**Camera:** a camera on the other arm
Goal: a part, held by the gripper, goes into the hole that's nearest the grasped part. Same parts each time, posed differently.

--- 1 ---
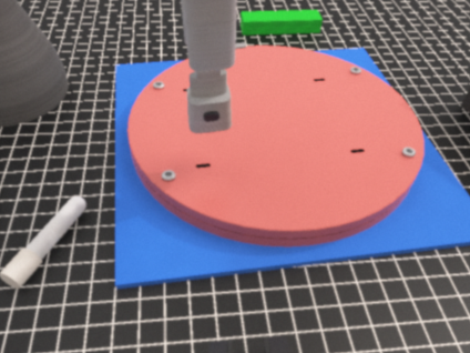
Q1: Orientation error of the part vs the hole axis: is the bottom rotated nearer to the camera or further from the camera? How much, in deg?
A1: 9° further

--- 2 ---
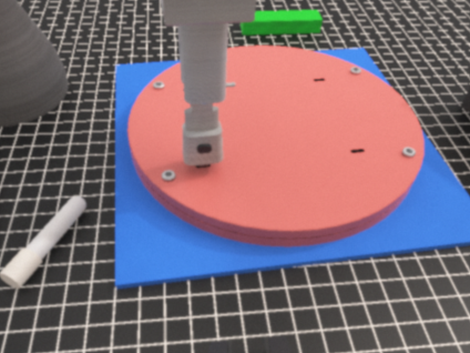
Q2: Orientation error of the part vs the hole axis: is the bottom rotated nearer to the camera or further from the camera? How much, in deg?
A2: 0°

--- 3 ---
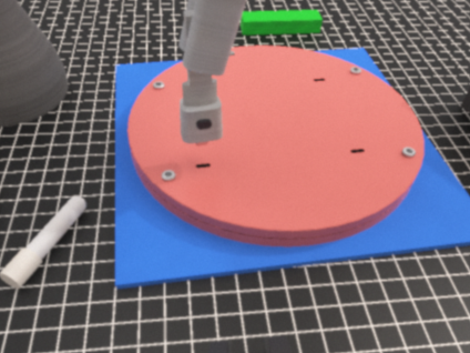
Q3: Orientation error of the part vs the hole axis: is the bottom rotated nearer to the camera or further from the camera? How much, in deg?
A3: 1° nearer

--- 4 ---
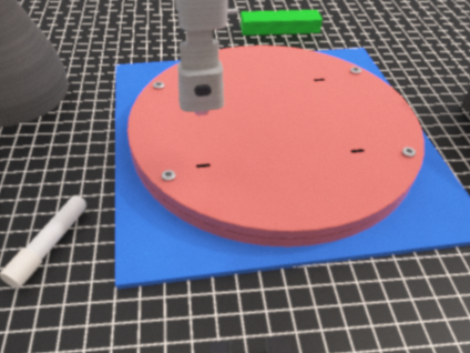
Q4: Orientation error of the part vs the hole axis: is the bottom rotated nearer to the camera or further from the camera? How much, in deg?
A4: 0°

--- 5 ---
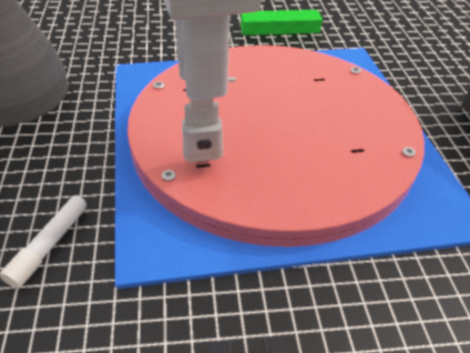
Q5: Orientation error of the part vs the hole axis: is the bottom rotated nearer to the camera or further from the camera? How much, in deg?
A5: 0°

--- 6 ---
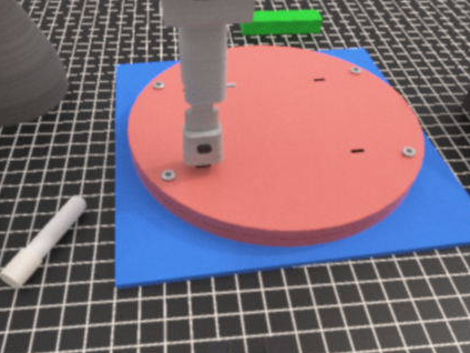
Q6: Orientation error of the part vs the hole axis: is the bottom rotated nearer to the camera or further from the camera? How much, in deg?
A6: 0°

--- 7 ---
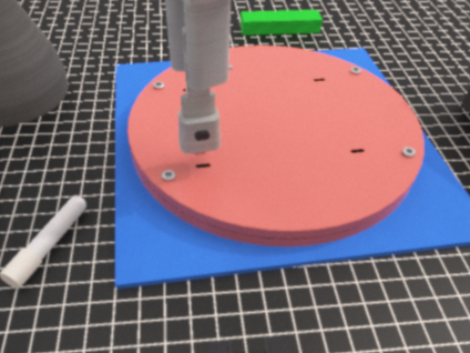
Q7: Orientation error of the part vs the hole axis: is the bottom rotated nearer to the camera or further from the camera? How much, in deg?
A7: 0°

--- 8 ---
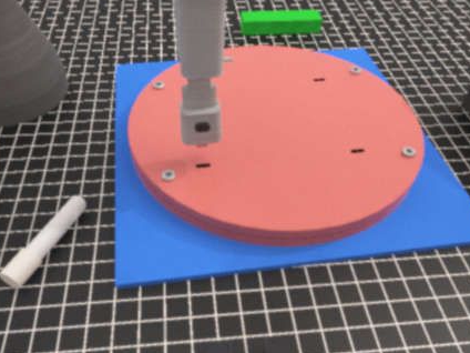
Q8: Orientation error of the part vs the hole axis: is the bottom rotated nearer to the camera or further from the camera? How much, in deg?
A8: 0°
